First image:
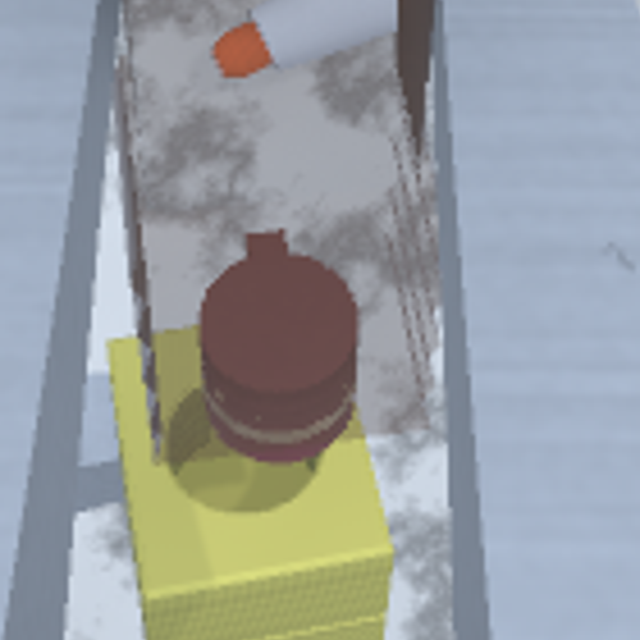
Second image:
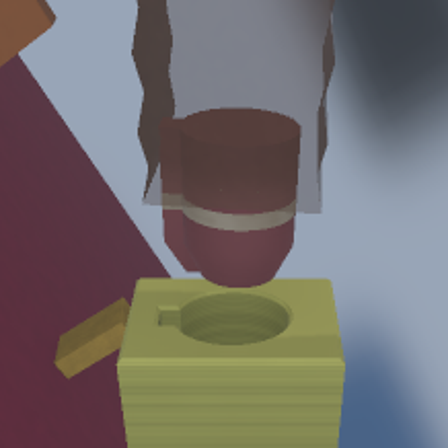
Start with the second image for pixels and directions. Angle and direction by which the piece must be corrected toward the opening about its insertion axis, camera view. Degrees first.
3.4° counterclockwise
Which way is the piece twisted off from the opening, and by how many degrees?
Clockwise, 3.4°
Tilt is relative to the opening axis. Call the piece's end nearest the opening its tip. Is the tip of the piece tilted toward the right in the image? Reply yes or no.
no
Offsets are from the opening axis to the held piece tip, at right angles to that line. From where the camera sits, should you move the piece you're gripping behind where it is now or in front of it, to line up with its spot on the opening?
In front
